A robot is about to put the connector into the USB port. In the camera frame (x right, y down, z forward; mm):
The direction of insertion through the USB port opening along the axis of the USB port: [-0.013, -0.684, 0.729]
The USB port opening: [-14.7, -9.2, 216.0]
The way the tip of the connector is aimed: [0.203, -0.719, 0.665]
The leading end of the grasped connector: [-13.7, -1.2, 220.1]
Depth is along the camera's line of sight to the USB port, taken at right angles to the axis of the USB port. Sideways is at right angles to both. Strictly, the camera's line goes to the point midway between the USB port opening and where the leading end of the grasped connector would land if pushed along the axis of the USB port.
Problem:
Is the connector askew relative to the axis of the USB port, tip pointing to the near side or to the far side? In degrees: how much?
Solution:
5° to the near side
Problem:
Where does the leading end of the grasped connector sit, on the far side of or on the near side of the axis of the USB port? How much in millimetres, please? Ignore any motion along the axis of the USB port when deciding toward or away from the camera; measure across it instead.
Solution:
8.5 mm to the far side
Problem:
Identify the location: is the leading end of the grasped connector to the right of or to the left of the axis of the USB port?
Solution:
Right
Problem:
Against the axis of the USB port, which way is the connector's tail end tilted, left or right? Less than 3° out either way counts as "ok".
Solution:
Left
